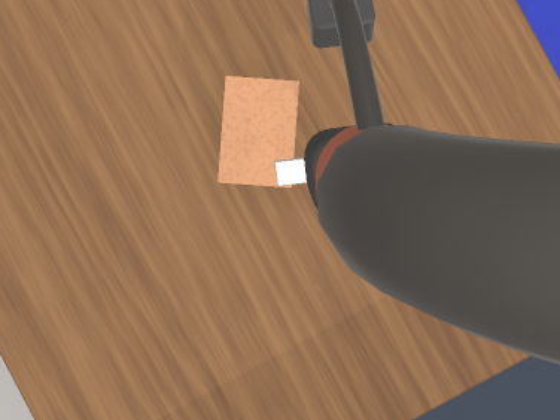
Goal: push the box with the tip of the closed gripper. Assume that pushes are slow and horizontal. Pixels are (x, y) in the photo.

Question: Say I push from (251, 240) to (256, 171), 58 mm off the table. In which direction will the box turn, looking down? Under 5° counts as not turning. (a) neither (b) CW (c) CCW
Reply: a
